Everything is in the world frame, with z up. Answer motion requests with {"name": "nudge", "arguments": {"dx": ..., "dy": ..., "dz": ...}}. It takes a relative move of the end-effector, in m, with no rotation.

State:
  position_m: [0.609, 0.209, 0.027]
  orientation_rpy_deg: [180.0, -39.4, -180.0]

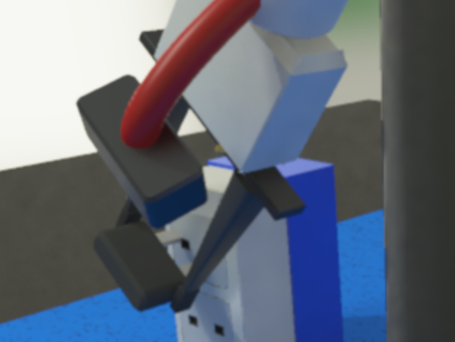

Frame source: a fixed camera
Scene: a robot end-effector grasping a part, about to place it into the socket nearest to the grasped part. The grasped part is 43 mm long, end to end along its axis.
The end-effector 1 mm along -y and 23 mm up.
{"name": "nudge", "arguments": {"dx": 0.000, "dy": -0.001, "dz": 0.023}}
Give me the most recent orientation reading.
[180.0, -39.4, -180.0]
